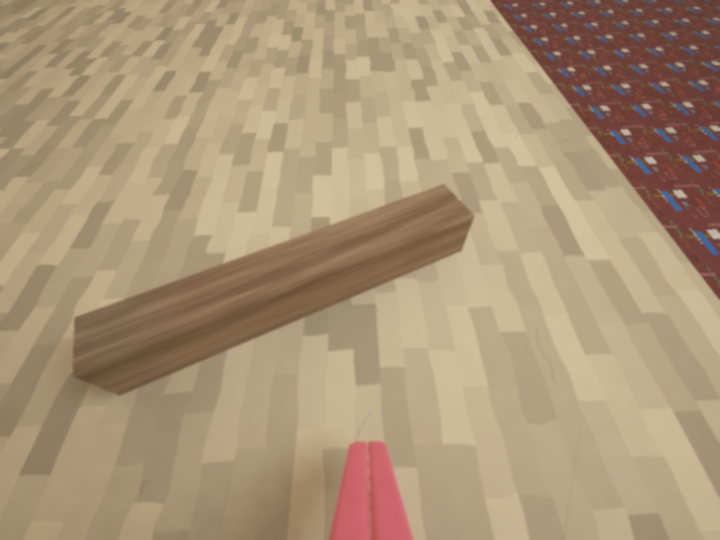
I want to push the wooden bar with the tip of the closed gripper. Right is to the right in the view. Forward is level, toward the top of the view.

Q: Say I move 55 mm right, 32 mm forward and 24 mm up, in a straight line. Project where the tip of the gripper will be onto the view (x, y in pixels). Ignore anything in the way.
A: (569, 300)

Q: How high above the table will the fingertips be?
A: 41 mm

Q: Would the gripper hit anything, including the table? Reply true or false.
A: false

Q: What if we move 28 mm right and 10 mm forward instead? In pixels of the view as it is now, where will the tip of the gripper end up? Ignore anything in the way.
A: (462, 408)

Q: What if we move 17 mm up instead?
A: (367, 437)

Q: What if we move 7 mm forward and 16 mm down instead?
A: (367, 427)

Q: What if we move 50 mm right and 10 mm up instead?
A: (568, 441)
